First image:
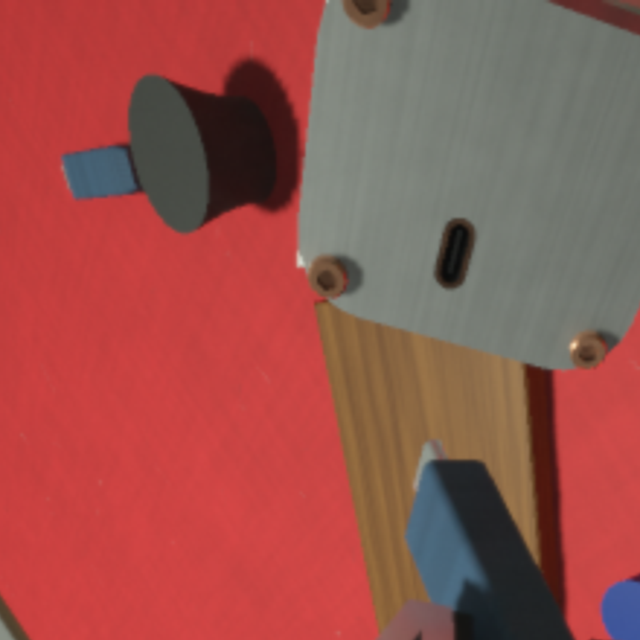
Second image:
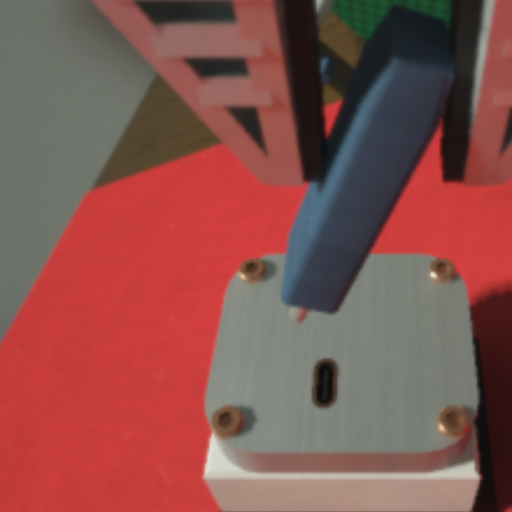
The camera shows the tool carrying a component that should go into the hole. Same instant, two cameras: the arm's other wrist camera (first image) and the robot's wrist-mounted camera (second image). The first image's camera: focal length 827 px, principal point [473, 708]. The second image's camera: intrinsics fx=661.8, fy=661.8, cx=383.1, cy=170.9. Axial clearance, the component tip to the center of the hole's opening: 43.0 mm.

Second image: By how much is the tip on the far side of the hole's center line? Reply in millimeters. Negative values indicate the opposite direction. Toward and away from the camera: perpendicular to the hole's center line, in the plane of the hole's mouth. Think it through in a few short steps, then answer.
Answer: The second image: tip at [299, 299], hole at [325, 382]
The first image: tip at [426, 464], hole at [454, 254]
Let g be the gap along the axis, d the offset away from the second image's camera, and s the offset to the right in the second image
s ≈ -2.2 mm
In the second image it looks 12.3 mm out along the axis: 0.45 g + 0.89 d + 0.02 s = 12.3
In the first image it looks 24.4 mm out along the axis: 0.4 g - 0.92 d - 0.01 s = 24.4
Solving: g = 42.9 mm, d = -7.8 mm
Final answer: -7.8

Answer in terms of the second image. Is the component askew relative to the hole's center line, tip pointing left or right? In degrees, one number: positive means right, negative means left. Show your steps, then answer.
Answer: Tip at [299, 299]
30 mm back along its center line: [363, 162]
If it were straight, that would be at [276, 156]
The difference has a component of 85.6 px right
At about 8.52 px/mm, that's 85.6 / 8.52 = 10.0 mm
Its tail end leans asin(10.0 / 30) = 19° that way, so its tip points left
Final answer: -19

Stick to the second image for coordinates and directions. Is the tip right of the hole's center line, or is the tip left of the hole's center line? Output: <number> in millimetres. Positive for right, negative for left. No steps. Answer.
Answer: -2.2

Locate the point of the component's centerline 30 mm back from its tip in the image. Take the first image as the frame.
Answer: [504, 635]

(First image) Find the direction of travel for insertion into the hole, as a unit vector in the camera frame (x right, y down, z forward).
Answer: [0.01, -0.79, 0.61]

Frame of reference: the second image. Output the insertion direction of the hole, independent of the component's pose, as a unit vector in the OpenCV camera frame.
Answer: [0.00, 0.69, 0.72]

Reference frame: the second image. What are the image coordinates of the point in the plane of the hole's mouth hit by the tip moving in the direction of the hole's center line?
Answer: [319, 421]

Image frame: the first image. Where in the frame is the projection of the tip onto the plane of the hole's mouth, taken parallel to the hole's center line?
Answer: [438, 303]
